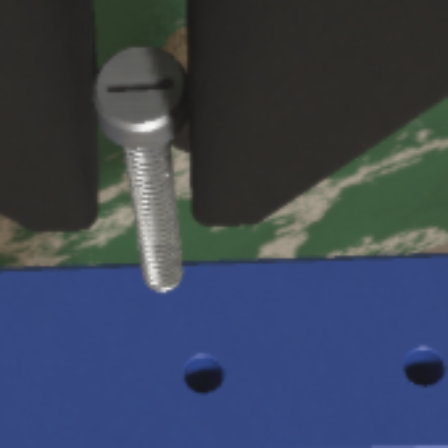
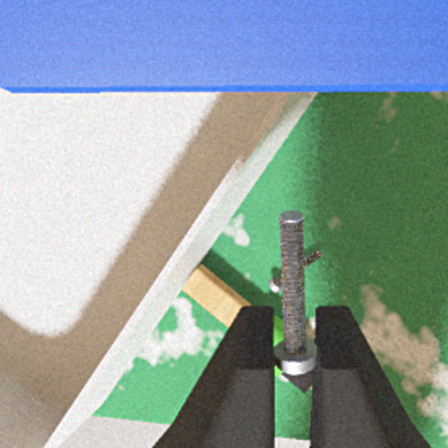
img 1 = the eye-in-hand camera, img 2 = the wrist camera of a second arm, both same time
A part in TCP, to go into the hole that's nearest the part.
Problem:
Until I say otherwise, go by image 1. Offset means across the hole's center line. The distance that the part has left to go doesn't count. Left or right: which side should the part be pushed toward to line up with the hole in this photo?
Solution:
right
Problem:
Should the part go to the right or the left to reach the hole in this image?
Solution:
The right
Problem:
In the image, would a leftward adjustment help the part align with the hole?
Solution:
No
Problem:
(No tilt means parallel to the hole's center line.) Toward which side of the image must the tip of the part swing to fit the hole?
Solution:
Left
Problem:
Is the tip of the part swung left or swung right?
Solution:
It's swung right.
